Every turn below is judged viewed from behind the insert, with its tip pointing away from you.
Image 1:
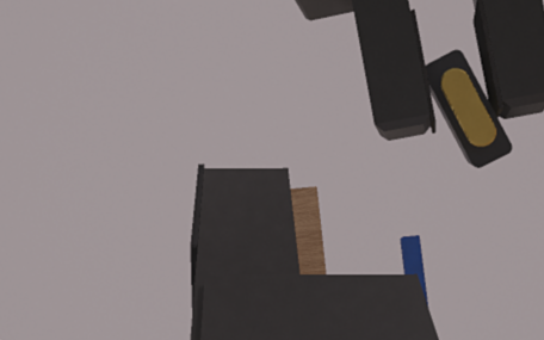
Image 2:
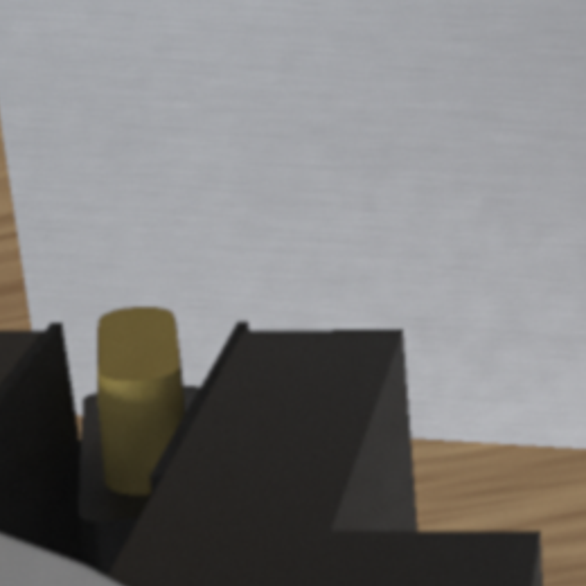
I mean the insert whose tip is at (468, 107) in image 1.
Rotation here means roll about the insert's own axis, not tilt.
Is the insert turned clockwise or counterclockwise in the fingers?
clockwise
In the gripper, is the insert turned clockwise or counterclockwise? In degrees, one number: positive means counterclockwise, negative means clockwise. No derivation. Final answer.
-17
